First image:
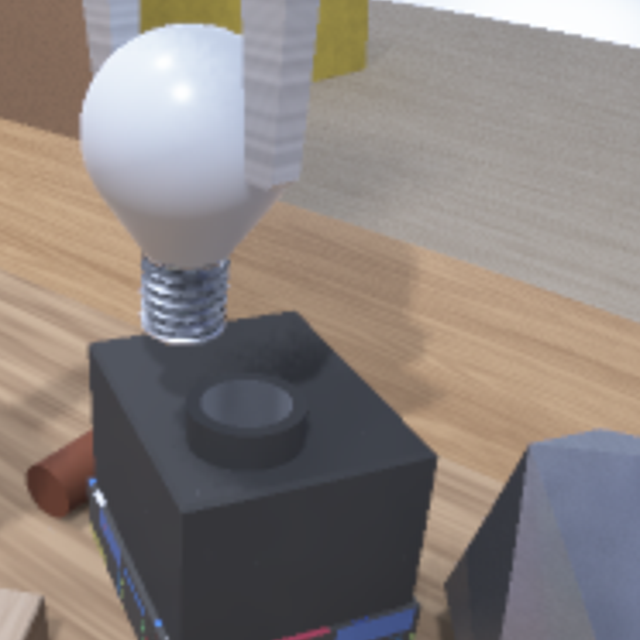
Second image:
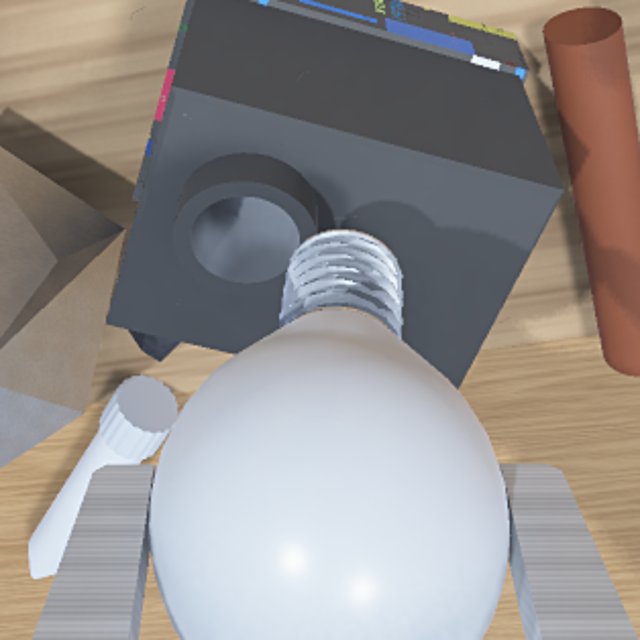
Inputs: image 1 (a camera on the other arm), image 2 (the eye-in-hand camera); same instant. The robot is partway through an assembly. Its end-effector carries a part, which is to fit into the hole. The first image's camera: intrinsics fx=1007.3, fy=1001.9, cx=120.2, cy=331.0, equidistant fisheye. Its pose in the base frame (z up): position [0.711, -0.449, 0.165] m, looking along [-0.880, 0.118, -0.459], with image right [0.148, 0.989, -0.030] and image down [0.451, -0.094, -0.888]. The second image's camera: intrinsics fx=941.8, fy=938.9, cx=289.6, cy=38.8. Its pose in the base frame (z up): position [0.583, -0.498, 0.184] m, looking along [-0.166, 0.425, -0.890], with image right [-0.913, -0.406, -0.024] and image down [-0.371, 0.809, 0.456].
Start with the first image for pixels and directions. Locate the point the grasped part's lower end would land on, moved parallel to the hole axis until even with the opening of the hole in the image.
(182, 376)
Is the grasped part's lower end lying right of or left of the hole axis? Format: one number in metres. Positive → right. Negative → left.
-0.0126
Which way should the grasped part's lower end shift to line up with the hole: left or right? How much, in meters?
0.0126 m right
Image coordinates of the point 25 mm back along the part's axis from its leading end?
(187, 207)
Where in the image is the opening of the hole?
(246, 402)
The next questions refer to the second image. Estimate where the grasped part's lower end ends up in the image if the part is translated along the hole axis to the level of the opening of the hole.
(342, 222)
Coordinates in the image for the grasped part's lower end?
(344, 272)
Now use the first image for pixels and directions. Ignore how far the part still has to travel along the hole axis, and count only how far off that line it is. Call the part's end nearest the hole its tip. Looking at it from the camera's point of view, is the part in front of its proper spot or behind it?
behind
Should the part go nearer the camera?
Yes
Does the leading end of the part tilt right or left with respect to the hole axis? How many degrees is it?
2.3° left
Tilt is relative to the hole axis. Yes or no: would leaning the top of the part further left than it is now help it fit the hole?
yes
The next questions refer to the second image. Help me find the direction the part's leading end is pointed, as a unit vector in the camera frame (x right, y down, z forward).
[0.10, -0.45, 0.89]
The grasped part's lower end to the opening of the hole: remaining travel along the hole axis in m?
0.0115 m
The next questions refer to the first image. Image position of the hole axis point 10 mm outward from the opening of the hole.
(248, 357)
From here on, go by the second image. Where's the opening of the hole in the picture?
(245, 240)
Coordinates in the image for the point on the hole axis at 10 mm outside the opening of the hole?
(240, 283)
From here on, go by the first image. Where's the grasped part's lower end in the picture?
(182, 324)
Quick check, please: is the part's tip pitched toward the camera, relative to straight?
No
